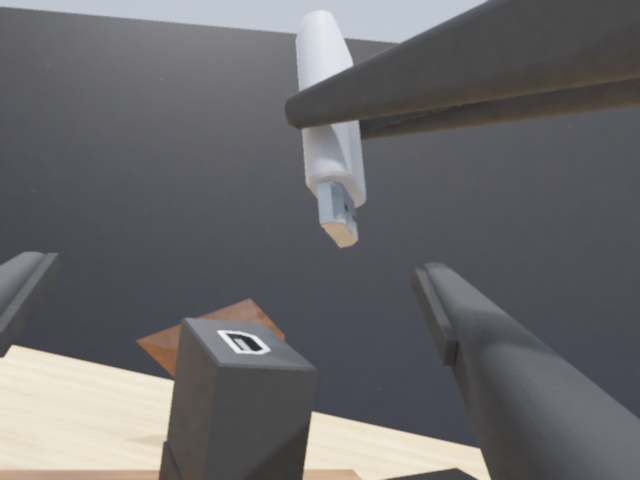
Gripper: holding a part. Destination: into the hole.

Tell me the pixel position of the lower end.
(341, 235)

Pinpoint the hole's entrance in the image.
(244, 342)

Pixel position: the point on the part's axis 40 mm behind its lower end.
(326, 64)

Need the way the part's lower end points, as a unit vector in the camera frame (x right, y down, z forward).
[0.07, 0.93, -0.36]

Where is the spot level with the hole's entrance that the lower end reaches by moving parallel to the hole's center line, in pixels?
(324, 347)

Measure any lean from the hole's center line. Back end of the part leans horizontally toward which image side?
Left

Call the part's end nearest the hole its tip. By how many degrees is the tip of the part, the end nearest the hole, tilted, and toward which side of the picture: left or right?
11° to the right

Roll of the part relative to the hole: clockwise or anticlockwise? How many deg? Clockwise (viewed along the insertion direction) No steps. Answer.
clockwise, 38°

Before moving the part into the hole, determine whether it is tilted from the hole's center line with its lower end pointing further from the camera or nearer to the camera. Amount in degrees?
nearer, 26°

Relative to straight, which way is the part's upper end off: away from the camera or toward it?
Its upper end is off away from the camera.

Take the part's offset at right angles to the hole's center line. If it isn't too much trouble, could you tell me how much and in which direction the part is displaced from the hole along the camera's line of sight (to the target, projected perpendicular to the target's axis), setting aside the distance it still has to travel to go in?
4.9 mm away from the camera

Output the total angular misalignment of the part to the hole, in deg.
28°
